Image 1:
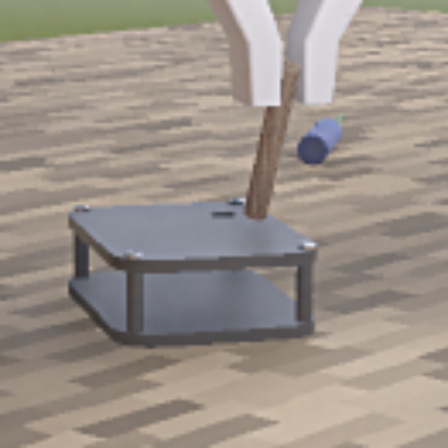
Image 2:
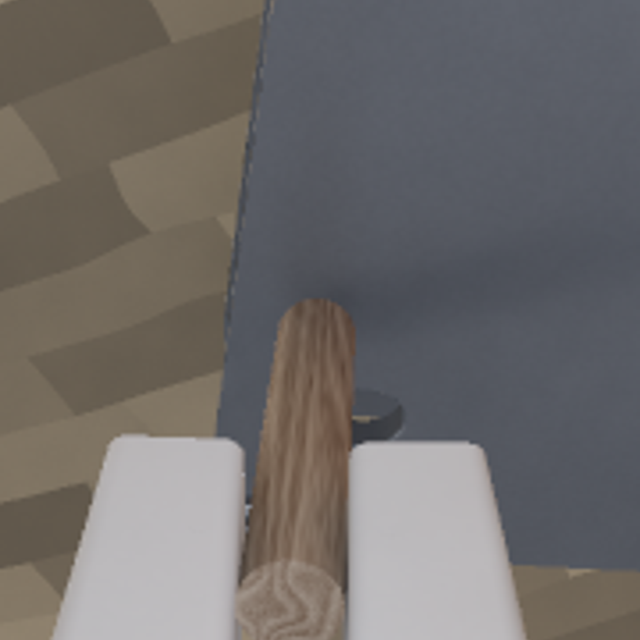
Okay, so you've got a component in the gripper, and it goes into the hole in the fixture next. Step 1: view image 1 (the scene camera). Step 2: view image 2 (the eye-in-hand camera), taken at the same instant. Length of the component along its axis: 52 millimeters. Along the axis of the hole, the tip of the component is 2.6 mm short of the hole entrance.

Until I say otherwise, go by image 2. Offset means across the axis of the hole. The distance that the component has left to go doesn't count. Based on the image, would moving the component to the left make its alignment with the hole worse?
Yes

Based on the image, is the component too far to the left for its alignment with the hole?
Yes

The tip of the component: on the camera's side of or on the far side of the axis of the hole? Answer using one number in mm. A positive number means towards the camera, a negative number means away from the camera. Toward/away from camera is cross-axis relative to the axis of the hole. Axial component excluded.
14.4

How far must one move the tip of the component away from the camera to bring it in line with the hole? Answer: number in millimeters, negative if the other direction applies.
14.4

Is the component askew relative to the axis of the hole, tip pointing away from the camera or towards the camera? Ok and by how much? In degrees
21° away

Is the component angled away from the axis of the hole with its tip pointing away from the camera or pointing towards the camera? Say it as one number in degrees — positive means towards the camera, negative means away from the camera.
-21
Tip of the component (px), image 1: (255, 213)
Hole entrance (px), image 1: (222, 214)
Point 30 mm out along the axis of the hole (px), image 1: (223, 121)
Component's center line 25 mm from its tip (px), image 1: (270, 144)
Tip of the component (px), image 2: (316, 334)
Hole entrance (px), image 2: (364, 419)
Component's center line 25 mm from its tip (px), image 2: (306, 442)
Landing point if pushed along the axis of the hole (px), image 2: (317, 316)
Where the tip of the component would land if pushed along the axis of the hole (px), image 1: (255, 222)
